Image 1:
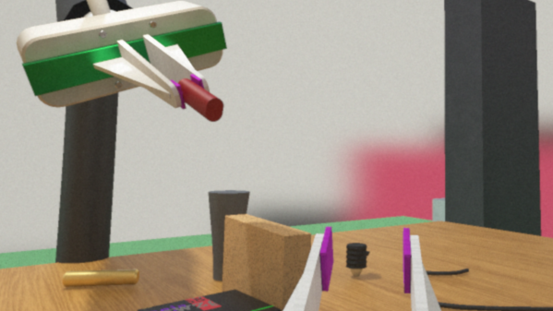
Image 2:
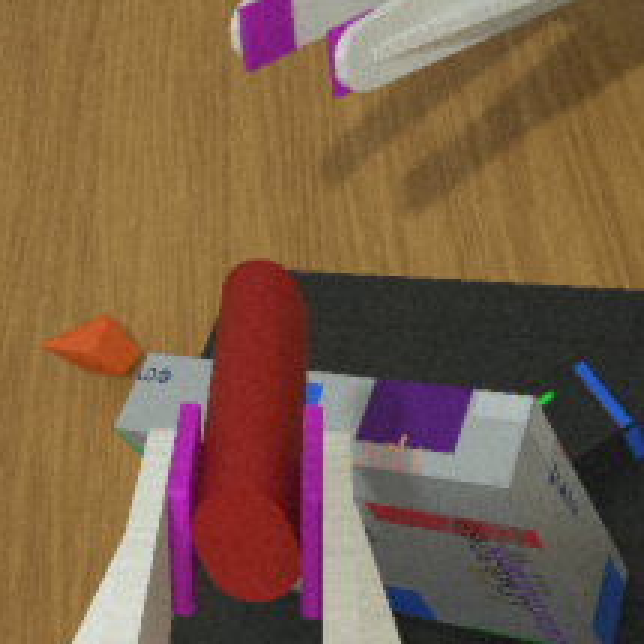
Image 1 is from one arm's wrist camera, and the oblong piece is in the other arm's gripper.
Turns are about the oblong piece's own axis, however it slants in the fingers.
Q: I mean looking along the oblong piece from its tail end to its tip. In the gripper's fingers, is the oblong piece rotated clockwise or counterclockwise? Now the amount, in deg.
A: 20° counterclockwise
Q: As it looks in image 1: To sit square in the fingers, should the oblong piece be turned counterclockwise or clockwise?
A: Counterclockwise
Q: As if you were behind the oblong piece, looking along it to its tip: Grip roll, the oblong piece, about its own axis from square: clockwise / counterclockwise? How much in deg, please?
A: 20° counterclockwise
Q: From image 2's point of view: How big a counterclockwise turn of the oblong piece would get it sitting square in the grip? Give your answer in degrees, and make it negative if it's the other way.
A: -20
